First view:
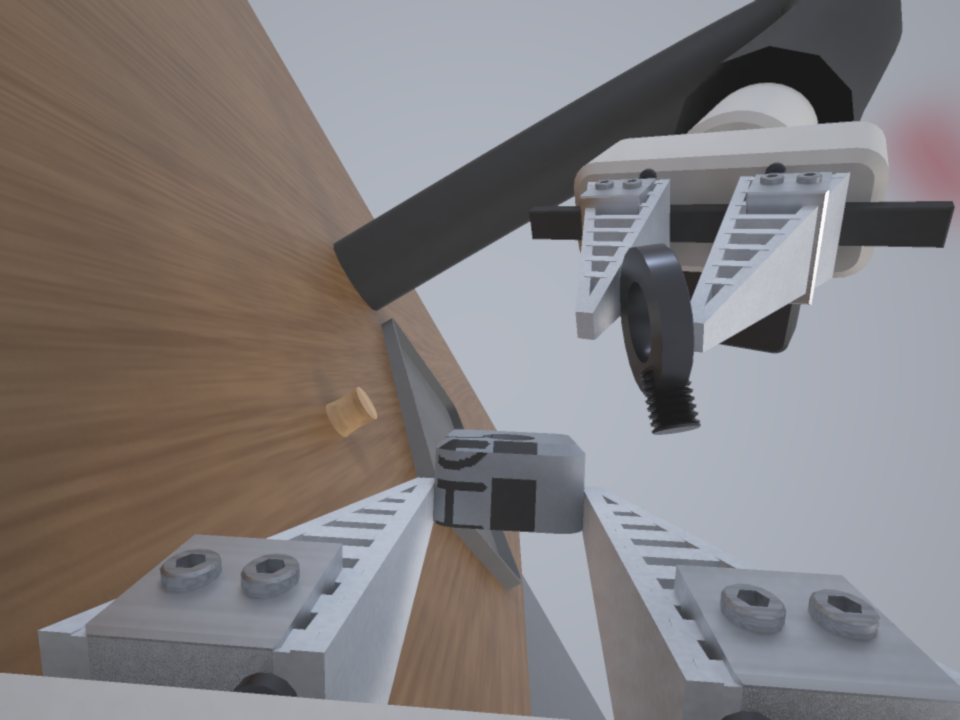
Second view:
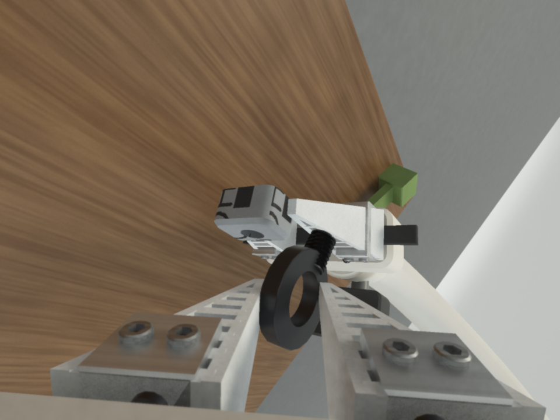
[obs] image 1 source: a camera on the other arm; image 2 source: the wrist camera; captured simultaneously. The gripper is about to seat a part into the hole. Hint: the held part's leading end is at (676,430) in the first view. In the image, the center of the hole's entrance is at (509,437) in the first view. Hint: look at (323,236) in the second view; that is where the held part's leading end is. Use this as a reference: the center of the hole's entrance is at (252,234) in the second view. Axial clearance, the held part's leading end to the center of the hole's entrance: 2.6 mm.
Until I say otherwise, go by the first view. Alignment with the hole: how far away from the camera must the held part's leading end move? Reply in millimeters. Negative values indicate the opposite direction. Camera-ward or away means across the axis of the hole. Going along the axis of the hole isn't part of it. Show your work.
The first view: tip at (676,430), hole at (509,437)
The second view: tip at (323,236), hole at (252,234)
Let g be the gap along the axis, d the offset away from the first view's camera, and s the offset to the right in the first view
s ≈ 32.8 mm
In the first view it looks 2.9 mm out along the axis: 0.99 g + 0.12 d - 0.02 s = 2.9
In the second view it looks 25.1 mm across the axis (right is positive): -0.48 d + 0.88 s = 25.1
Solving: g = 2.6 mm, d = 7.8 mm
Answer: -7.8

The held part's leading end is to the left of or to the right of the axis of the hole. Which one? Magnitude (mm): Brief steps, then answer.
Tip at (676,430), hole at (509,437)
Gap along the axis ≈ 2.6 mm
Pushed straight in, it lands at (675,443)
Its miss has a component of 166.4 px to the right
Scale that way ≈ 5.08 px/mm
Offset = 166.4 / 5.08 = 32.8 mm
Answer: right, 32.8 mm

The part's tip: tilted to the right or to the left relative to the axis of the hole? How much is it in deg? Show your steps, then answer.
Tip at (676,430)
30 mm back along its center line: (646,294)
If it were straight, that would be at (681,282)
The difference has a component of 30.5 px to the left
At about 4.98 px/mm, that's 30.5 / 4.98 = 6.1 mm
Its tail end leans asin(6.1 / 30) = 12° that way, so its tip points to the right
Answer: right, 12 degrees

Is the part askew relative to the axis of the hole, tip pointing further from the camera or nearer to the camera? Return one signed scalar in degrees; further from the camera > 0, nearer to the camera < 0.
-13

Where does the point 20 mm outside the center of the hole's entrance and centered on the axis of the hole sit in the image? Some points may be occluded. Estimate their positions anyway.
(513,337)

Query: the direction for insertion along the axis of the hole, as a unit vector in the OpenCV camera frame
[-0.04, 1.00, -0.02]

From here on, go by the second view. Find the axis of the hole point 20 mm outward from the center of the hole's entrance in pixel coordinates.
(242,281)

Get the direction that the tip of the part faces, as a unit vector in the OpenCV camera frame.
[0.43, -0.77, 0.48]

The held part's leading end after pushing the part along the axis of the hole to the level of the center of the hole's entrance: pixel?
(324,230)
